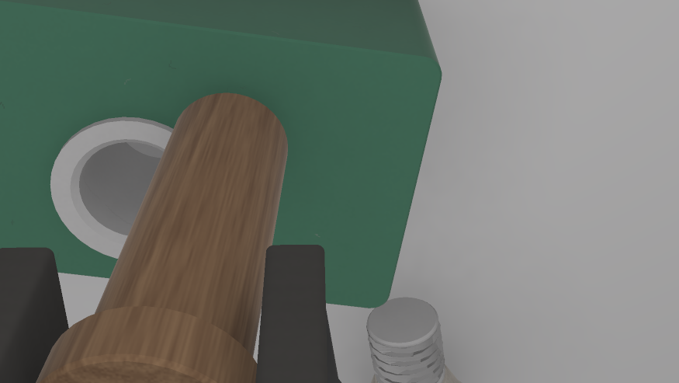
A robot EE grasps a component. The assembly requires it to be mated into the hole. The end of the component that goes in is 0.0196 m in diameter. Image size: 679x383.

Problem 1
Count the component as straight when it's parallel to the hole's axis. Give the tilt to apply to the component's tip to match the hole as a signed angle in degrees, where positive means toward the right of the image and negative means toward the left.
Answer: -3°
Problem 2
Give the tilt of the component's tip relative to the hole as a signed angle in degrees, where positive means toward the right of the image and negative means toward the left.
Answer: +3°
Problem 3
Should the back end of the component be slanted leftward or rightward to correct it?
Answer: It should be slanted rightward.
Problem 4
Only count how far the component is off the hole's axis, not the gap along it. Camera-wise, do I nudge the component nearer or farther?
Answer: farther
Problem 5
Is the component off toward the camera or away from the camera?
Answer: toward the camera
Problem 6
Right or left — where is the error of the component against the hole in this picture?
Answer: Right
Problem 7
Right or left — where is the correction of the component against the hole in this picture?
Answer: Left
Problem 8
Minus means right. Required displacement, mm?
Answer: 13.9 mm
